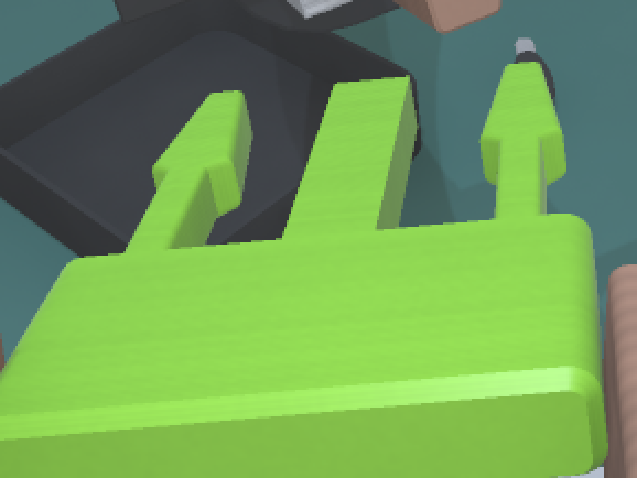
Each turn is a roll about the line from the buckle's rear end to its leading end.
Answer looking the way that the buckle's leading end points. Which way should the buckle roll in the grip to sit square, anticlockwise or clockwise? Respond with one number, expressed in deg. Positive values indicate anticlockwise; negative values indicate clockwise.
-8
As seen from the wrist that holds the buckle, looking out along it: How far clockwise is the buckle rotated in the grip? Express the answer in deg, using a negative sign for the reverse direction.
-8
